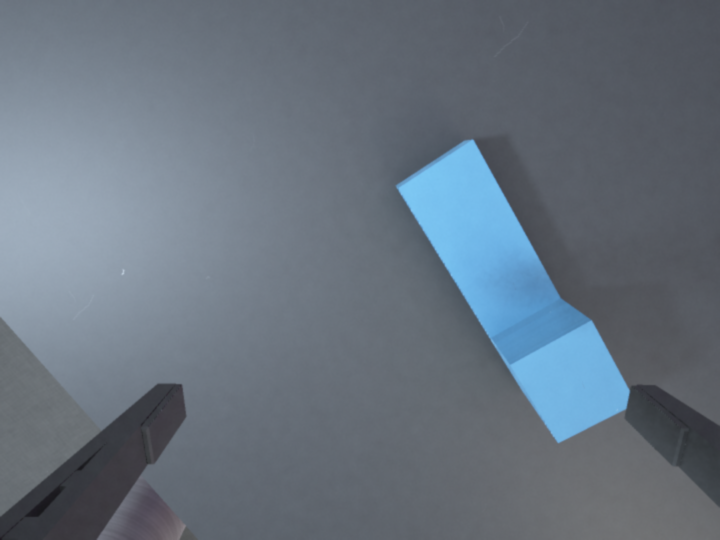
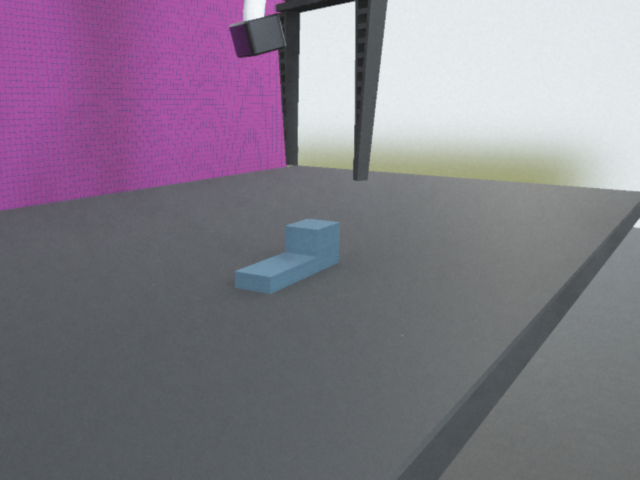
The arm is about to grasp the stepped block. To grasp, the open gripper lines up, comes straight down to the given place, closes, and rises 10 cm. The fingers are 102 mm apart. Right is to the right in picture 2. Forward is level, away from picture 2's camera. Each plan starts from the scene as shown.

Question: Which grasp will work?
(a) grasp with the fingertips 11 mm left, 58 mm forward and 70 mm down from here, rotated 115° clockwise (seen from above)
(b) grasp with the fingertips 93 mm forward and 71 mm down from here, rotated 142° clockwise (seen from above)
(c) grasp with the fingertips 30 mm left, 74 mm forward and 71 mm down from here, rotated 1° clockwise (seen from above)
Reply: (b)

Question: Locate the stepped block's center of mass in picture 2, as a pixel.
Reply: [299, 254]
